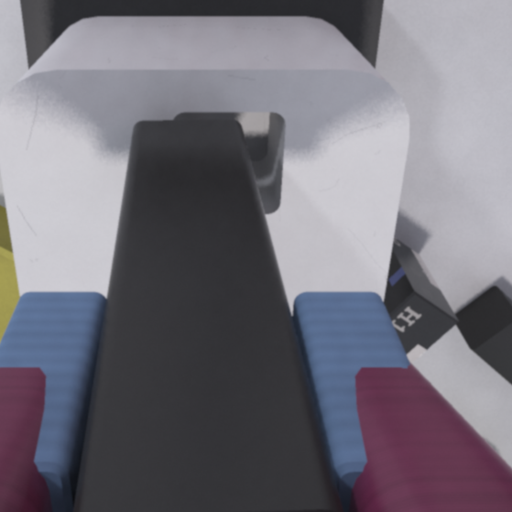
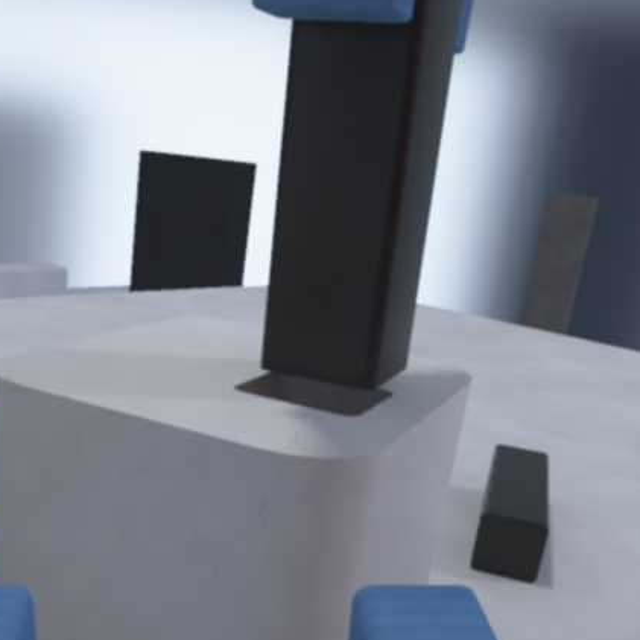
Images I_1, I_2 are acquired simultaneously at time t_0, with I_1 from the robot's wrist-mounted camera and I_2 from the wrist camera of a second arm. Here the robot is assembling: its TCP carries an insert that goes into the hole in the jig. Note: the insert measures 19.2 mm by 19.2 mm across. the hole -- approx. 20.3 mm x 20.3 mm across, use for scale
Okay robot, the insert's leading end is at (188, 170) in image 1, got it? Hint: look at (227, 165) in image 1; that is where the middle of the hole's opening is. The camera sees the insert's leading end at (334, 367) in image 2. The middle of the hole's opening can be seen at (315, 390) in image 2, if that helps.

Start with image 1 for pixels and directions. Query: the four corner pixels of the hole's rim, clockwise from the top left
(171, 112), (286, 112), (279, 214), (173, 214)

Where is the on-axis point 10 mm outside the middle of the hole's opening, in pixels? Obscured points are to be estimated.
(230, 188)

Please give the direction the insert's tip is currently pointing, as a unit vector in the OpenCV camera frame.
[-0.04, -0.47, 0.88]

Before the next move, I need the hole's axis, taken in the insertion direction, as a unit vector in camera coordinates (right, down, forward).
[0.00, -0.45, 0.89]

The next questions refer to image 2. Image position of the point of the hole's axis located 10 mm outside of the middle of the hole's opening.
(324, 327)

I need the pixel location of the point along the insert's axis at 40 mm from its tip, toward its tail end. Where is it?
(367, 100)

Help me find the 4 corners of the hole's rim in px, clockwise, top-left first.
(228, 388), (282, 367), (397, 392), (355, 418)

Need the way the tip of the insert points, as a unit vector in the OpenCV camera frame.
[-0.06, 0.93, 0.36]

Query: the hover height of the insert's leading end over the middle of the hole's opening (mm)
2.5 mm

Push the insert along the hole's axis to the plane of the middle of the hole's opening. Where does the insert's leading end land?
(332, 382)

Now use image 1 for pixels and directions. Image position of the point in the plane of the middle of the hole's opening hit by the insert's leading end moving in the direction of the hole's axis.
(188, 164)

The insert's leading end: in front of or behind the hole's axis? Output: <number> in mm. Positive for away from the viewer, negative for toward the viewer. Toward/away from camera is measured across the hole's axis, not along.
-0.3

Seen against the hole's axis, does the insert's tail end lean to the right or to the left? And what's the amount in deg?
Right, 2 degrees

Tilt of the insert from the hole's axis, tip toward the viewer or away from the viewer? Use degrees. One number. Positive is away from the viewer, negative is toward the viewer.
-1

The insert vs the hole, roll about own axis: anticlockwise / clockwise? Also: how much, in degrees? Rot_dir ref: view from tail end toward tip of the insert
0 degrees
